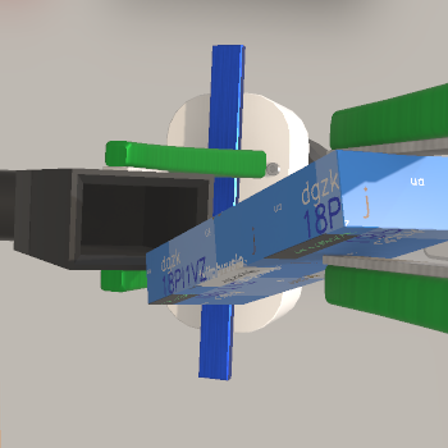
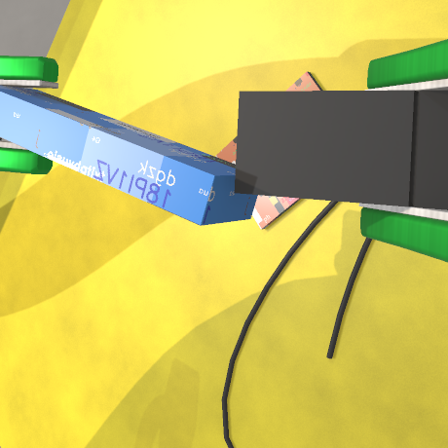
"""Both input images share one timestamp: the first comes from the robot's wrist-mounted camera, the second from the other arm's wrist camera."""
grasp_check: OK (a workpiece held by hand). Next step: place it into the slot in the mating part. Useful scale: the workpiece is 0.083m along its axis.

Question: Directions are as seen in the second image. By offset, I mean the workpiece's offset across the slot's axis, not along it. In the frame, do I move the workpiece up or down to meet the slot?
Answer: up
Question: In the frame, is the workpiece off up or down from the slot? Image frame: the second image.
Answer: down
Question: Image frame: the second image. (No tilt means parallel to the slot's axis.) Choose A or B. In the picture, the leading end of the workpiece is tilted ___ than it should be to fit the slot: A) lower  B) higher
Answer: A
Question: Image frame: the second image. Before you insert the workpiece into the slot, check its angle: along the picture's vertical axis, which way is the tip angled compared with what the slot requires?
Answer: Down
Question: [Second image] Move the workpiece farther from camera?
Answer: Yes
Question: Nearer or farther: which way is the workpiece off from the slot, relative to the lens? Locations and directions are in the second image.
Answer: Nearer
